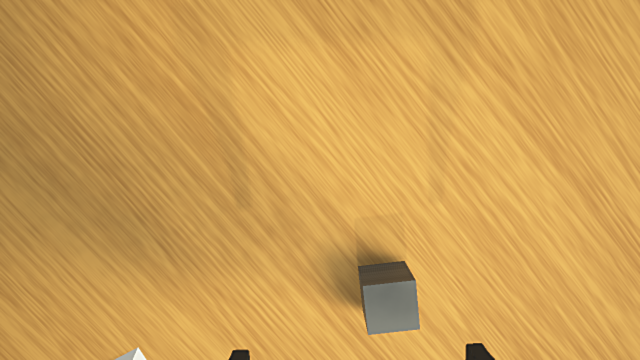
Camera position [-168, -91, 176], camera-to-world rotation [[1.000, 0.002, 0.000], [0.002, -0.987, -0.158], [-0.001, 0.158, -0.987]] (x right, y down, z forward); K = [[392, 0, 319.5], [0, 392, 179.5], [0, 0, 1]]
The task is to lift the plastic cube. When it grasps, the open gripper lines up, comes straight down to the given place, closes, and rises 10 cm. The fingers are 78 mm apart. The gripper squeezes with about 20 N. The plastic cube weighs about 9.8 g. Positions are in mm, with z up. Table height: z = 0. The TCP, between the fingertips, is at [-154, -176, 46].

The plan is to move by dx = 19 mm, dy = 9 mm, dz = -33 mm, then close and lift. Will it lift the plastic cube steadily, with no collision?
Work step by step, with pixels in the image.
Open fingertips: [306, 294] and [483, 289]
Their height above the table: 13 mm
Way in: clear.
The fingers overlap it by 9 mm from their tips.
Width at the pads: 22 mm
Once gripped, the pads press on it head-on.
Weight: about 9.8 g
Center of mass: [387, 296], 3 mm horizontally from the middle of where it's gripped
The pads can hold that.
Answer: Yes.

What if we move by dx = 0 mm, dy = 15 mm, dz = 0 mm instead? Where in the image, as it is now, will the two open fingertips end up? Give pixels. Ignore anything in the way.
[249, 320] and [467, 314]

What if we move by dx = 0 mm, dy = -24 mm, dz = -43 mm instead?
[267, 349] and [429, 345]
